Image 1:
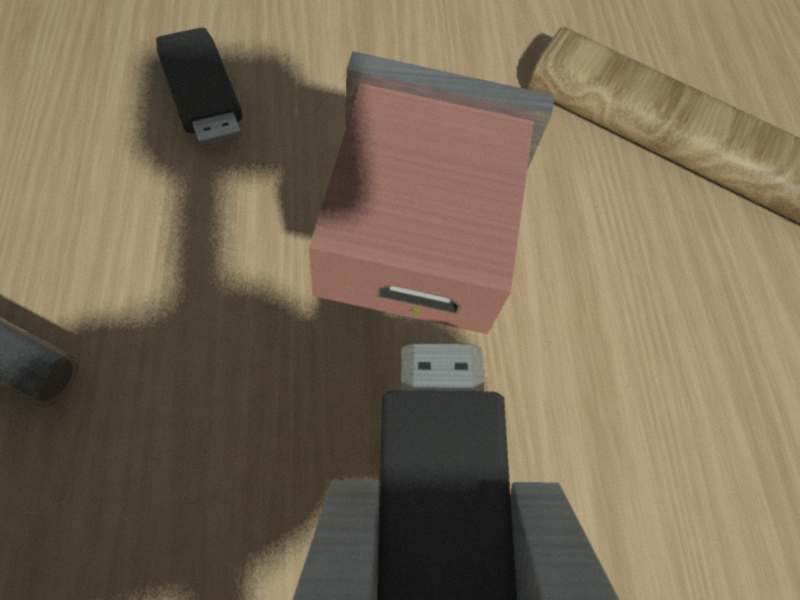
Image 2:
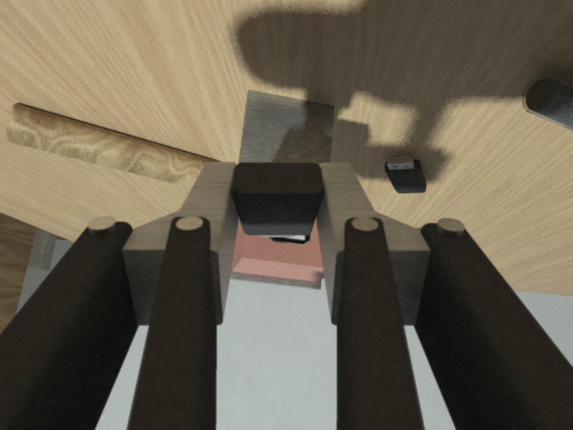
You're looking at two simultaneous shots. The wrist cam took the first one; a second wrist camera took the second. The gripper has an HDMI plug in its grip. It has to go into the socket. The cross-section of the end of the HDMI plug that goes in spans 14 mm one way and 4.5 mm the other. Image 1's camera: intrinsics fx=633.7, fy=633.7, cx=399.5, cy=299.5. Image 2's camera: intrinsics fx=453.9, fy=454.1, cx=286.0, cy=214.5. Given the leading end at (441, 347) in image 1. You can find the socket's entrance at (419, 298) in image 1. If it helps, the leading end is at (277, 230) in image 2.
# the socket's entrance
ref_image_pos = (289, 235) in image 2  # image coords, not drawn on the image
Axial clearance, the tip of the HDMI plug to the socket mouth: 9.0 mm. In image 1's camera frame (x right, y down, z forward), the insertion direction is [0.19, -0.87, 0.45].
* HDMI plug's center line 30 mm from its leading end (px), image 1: (444, 529)
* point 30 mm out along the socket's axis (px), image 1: (385, 460)
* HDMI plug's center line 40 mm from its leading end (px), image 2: (277, 191)
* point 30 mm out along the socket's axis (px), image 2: (312, 213)
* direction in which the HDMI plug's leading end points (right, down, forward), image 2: [-0.02, 0.25, 0.97]
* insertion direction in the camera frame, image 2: [-0.20, 0.23, 0.95]
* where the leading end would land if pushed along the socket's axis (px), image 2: (272, 235)
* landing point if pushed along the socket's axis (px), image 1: (449, 302)
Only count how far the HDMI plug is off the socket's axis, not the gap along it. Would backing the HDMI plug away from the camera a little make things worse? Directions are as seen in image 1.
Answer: No
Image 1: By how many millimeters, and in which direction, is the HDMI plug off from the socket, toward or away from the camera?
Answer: 1 mm toward the camera
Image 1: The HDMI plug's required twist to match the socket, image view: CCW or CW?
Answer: CW
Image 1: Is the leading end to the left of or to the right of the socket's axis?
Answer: right
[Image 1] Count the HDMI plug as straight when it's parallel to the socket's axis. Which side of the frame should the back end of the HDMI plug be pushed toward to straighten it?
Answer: Left
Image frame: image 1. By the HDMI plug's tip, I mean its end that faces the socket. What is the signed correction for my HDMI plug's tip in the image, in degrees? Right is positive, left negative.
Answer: 10.5°
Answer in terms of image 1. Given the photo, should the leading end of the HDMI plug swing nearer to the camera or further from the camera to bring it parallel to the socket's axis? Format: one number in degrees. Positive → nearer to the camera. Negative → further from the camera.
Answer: -0.4
